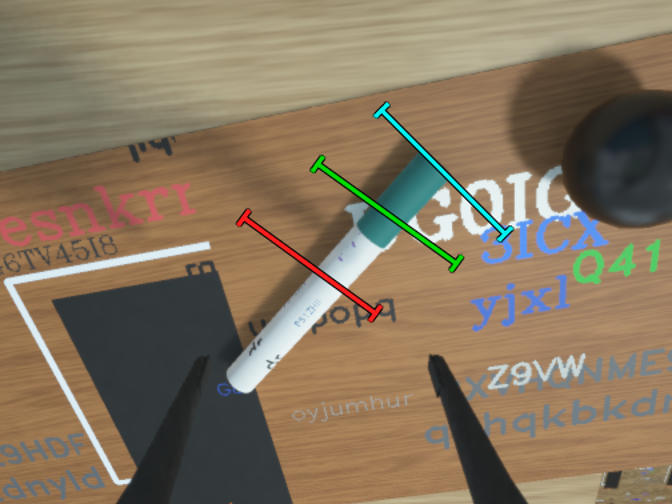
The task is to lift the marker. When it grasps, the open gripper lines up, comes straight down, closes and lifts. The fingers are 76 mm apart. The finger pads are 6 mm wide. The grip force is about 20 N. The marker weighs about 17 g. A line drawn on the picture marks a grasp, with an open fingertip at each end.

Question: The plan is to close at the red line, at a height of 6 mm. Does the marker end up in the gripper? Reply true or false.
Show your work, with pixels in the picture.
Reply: Open fingertips: [243, 217] and [375, 313]
Way in: clear.
The fingers overlap it by 11 mm from their tips.
Width at the pads: 15 mm
Once gripped, the pads press on it head-on.
Weight: about 17 g
Center of mass: [327, 282], 1 mm horizontally from the middle of where it's gripped
The pads can hold that.
Answer: true
